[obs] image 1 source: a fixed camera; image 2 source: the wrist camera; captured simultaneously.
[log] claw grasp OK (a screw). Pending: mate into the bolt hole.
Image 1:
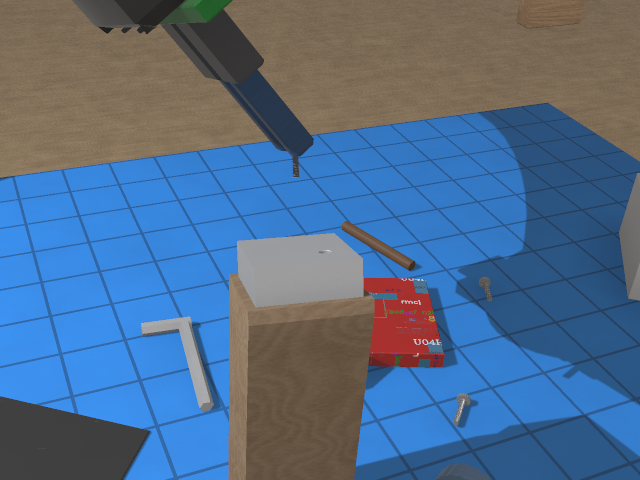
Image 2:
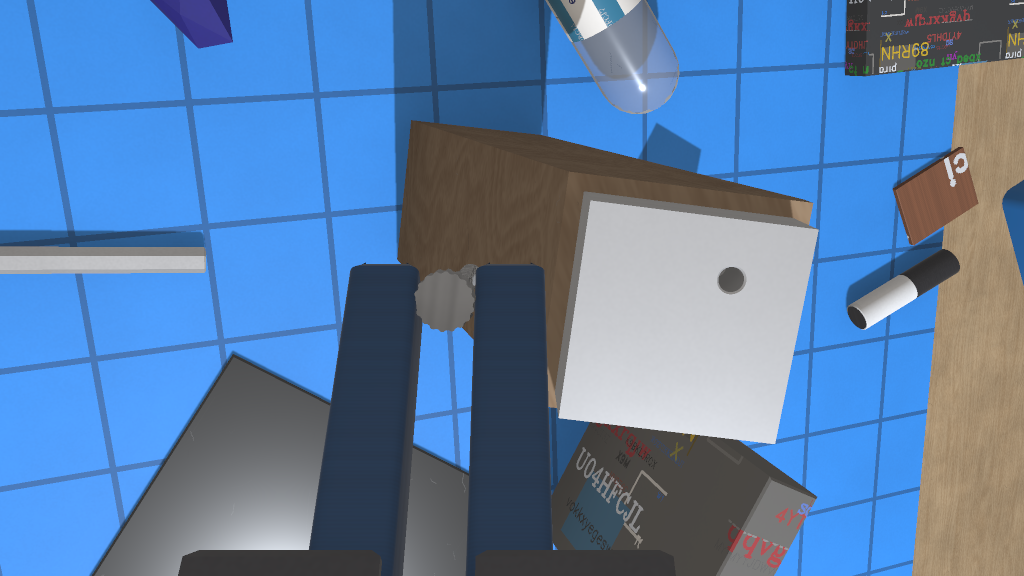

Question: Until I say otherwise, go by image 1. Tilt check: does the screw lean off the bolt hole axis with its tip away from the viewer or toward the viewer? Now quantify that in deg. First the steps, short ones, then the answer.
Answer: If it were straight, the screw would be seen about 80° from end-on
It's seen about 87° from end-on
Its rear end leans 87 - 80 = 7° away from the viewer, so its tip points toward the viewer
So: 7° toward

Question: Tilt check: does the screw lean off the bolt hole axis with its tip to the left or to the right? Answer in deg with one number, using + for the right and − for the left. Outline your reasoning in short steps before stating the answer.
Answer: Tip at (296, 177)
10 mm back along its center line: (295, 150)
If it were straight, that would be at (295, 151)
The difference has a component of 0.4 px to the left
At about 2.67 px/mm, that's 0.4 / 2.67 = 0.1 mm
Its rear end leans asin(0.1 / 10) = 1° that way, so its tip points to the right
So: 1

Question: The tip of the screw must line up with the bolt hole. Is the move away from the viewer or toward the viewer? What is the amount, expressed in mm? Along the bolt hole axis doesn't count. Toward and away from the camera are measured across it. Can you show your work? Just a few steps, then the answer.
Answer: Image 1: tip at (296, 177), bolt hole at (325, 251)
Image 2: tip at (471, 274), bolt hole at (731, 279)
Let g be the gap along the axis, d the offset away from image 1's camera, and s the offset to the right in image 1
s ≈ -9.7 mm
In image 1 it looks 28.2 mm out along the axis: 0.96 g + 0.27 d = 28.2
In image 2 it looks -26.5 mm out along the axis: 0.31 g - 0.9 d - 0.32 s = -26.5
Solving: g = 18.3 mm, d = 39.2 mm
So: 39.2 mm toward
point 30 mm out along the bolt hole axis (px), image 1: (323, 163)
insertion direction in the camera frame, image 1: [0.02, 0.97, 0.25]
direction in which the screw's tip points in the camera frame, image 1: [0.03, 0.99, 0.13]
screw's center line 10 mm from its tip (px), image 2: (458, 287)
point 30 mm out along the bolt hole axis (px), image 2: (789, 329)
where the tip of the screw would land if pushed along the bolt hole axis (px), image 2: (476, 250)
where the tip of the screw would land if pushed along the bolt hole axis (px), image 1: (297, 225)
